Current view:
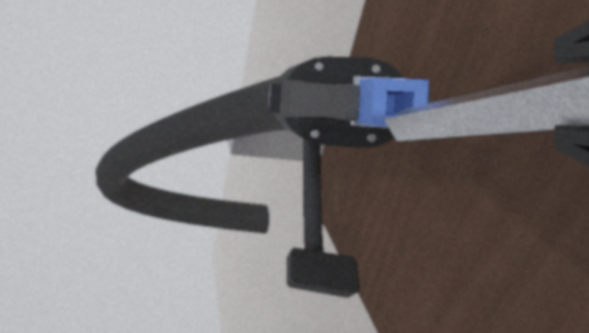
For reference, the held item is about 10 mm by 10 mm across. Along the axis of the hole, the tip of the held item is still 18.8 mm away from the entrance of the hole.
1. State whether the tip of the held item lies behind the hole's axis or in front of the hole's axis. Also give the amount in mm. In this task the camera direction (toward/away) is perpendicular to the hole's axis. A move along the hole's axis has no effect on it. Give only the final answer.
In front, 5.5 mm
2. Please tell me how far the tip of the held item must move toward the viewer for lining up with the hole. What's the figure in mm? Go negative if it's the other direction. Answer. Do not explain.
-5.5
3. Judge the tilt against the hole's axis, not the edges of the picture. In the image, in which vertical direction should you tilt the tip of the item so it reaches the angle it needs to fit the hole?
Up
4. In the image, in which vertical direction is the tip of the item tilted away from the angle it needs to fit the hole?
Down
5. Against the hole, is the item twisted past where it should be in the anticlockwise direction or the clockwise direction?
anticlockwise
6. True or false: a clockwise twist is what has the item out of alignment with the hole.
False
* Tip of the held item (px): (402, 125)
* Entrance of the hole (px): (399, 103)
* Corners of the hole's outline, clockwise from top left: (387, 90), (414, 91), (412, 116), (385, 114)
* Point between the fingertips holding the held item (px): (578, 93)
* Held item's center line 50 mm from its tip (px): (488, 111)
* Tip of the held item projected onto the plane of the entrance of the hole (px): (383, 121)
